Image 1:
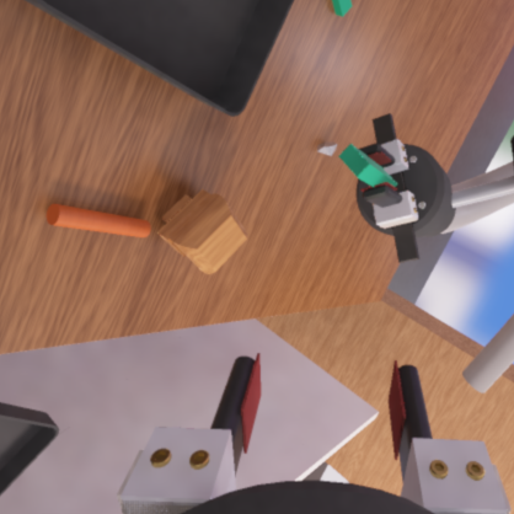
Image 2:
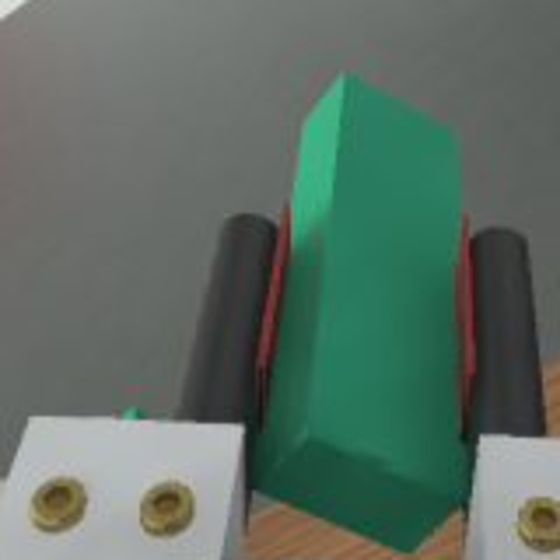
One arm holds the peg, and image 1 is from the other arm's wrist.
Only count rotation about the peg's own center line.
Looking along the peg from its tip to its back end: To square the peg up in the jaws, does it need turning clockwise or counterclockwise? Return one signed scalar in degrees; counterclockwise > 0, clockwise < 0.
-31
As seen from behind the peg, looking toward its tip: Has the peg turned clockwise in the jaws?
yes
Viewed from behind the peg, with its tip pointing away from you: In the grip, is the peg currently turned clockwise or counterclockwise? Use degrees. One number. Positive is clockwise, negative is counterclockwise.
31
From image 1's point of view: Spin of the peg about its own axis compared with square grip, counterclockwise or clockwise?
counterclockwise
